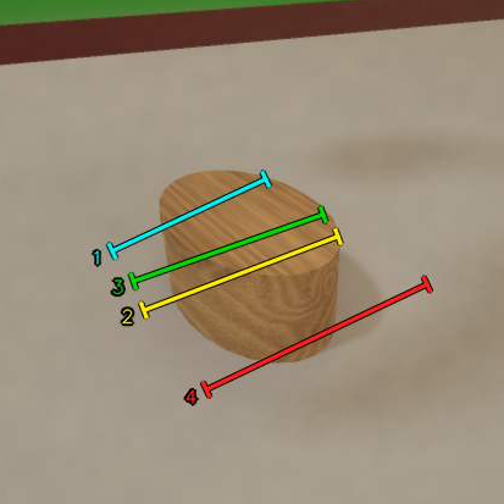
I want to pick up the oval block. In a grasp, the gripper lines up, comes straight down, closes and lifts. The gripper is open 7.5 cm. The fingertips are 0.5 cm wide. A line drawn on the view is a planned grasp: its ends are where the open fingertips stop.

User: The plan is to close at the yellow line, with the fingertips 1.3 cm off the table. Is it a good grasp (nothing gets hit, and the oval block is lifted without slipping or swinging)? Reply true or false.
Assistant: true
